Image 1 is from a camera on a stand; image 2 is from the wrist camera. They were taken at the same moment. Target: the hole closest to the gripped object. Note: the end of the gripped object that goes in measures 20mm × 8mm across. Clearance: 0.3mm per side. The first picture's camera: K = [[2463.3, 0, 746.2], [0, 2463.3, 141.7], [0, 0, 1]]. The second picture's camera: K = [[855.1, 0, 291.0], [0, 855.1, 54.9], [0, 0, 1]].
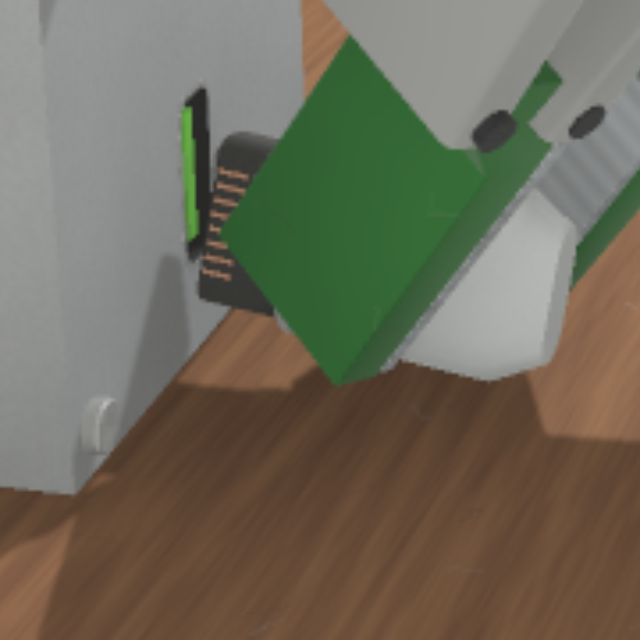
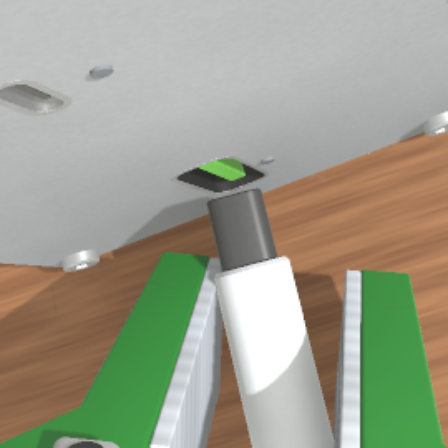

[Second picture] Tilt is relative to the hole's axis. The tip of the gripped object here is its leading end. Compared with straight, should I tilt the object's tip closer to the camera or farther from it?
Farther from the camera.
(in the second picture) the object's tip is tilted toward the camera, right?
yes
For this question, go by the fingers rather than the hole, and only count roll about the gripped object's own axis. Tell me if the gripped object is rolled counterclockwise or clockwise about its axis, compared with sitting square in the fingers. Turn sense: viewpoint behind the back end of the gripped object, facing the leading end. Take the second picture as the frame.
Clockwise
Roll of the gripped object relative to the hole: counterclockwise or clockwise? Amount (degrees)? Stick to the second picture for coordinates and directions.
Clockwise, 14.0°
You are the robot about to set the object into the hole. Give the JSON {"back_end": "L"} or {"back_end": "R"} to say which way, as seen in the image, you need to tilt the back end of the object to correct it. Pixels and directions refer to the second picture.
{"back_end": "R"}
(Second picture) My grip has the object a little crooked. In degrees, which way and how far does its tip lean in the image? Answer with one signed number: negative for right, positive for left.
-3.3°
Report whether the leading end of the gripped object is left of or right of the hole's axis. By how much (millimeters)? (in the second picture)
Right, 1 mm
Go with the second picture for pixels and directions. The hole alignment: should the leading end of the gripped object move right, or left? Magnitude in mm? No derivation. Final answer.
Left, 1 mm
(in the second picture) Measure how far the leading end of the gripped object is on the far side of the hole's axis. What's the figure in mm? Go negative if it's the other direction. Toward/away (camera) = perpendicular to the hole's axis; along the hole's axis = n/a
5
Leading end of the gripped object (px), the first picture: (221, 214)
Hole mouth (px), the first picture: (197, 174)
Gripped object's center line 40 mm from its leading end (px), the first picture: (543, 291)
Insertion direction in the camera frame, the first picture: [-0.99, -0.09, 0.14]
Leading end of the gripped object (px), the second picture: (236, 199)
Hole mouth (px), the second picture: (223, 176)
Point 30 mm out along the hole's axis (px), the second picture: (285, 384)
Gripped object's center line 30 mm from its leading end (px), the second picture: (285, 404)
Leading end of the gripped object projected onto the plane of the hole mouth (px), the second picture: (230, 181)
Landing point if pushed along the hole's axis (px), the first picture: (197, 212)
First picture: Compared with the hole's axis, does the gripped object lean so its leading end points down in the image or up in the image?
Up
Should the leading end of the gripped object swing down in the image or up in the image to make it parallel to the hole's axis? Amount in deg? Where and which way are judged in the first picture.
Down, 7.1°
